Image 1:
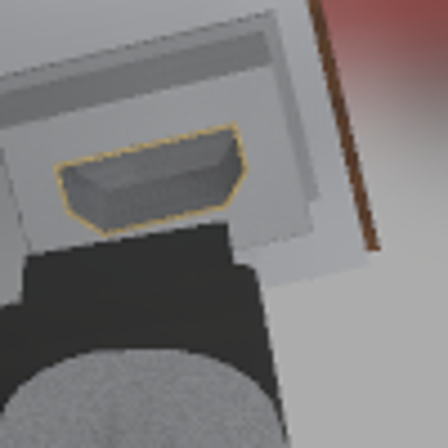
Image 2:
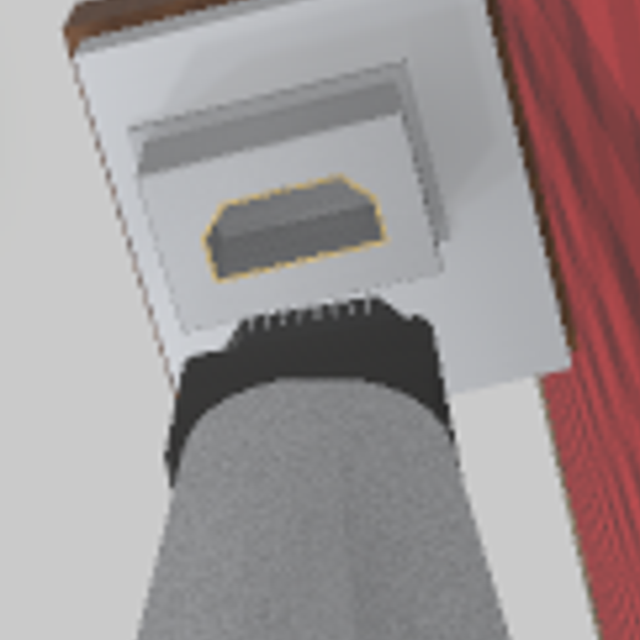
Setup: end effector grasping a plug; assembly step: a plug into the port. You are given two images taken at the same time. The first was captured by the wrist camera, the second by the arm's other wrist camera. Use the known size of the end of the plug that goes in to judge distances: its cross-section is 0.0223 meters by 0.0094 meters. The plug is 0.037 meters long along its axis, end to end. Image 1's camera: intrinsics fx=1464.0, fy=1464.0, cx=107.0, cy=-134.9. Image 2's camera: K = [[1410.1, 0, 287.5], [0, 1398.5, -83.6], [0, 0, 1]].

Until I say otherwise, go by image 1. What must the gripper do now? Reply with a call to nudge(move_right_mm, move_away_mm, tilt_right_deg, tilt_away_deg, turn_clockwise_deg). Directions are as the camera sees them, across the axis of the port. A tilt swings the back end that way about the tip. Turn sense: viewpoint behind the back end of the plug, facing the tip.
nudge(2.8, 2.0, -1, -4, -3)
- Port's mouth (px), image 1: (155, 183)
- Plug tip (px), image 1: (133, 273)
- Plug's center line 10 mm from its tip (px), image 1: (135, 328)
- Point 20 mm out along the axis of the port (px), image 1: (157, 258)
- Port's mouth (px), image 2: (291, 226)
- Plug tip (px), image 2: (316, 344)
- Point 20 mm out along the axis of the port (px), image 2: (291, 298)
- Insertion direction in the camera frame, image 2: [0.00, -0.22, 0.98]
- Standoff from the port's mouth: 27.2 mm
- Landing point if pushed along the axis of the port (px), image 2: (312, 240)
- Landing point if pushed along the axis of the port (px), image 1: (132, 168)
